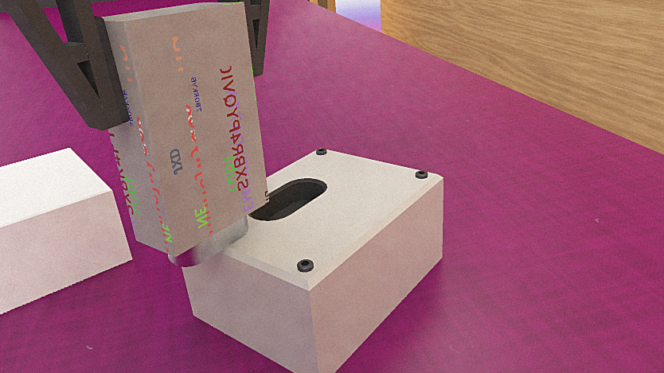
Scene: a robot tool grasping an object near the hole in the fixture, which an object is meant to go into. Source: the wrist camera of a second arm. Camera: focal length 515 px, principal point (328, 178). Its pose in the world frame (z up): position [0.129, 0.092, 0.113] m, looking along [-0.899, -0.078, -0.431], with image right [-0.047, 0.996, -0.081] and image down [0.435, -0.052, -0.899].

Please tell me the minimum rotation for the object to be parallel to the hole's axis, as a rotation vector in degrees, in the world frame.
[1, 2, 0]
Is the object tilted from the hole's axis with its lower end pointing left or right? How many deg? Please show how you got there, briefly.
Lower end at (210, 244)
50 mm back along its center line: (178, 68)
If it were straight, that would be at (173, 70)
The difference has a component of 4.2 px right
At about 4.23 px/mm, that's 4.2 / 4.23 = 1.0 mm
Its top leans asin(1.0 / 50) = 1° that way, so its lower end points left
Final answer: 1° left
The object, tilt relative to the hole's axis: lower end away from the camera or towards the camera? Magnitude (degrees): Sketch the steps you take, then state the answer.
Lower end at (210, 244)
50 mm back along its center line: (178, 68)
If it were straight, that would be at (173, 70)
The difference has a component of 1.4 px away from the camera
At about 0.93 px/mm, that's 1.4 / 0.93 = 1.5 mm
Its top leans asin(1.5 / 50) = 2° that way, so its lower end points towards the camera
Final answer: 2° towards
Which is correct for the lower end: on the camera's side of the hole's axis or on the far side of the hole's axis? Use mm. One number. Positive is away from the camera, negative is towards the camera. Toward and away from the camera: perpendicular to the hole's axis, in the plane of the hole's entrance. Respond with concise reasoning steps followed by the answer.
Lower end at (210, 244), hole at (288, 198)
Gap along the axis ≈ 0.6 mm
Pushed straight in, it lands at (211, 246)
Its miss has a component of 34.1 px towards the camera
Scale that way ≈ 1.59 px/mm
Offset = 34.1 / 1.59 = 21.4 mm
Final answer: -21.4
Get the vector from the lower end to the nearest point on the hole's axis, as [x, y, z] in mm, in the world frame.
[-27.3, 18.9, 0.0]
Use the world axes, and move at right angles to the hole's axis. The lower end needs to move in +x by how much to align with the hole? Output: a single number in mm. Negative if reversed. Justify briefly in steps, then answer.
Move right ≈ 25.3 mm, along [-0.26, 0.97, 0.00]
Move away from the camera ≈ 21.5 mm, along [-0.97, -0.26, 0.00]
x: 25.3 × -0.26 + 21.5 × -0.97 = -27.4 mm
Final answer: -27.4
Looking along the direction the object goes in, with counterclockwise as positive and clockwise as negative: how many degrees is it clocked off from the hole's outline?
2°
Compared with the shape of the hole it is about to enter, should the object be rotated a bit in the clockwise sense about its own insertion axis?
Yes
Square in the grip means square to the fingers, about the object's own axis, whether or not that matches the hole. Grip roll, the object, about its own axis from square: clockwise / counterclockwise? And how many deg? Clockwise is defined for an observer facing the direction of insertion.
2° counterclockwise
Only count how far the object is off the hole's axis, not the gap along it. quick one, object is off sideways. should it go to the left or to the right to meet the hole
to the right
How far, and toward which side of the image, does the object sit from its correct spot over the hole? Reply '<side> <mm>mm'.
left 25.3mm
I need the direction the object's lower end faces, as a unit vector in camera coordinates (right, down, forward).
[0.07, 0.91, 0.40]
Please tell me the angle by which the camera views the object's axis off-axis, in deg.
61
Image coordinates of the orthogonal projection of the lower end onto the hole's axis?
(288, 196)
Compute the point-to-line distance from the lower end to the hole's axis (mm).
33.2
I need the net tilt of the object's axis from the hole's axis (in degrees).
2
